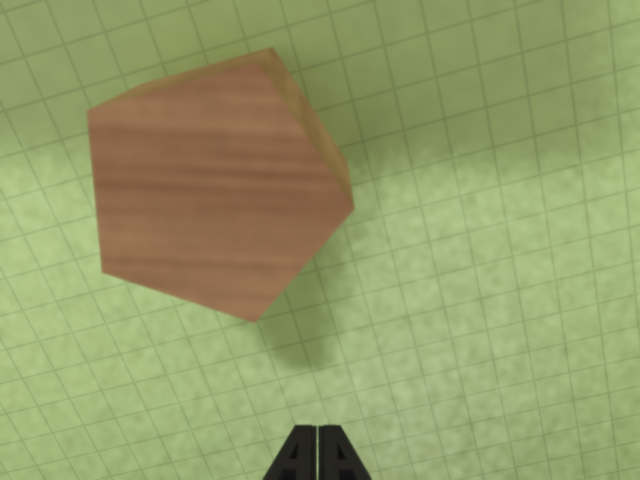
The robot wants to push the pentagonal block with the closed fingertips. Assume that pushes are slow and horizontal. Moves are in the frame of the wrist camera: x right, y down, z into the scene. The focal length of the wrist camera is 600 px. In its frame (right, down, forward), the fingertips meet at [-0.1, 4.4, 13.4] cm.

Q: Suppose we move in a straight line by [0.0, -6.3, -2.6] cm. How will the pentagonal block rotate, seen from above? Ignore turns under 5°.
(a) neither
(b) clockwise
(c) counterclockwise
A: c

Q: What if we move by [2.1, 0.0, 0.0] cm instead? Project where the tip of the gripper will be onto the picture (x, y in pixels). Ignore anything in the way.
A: [410, 434]
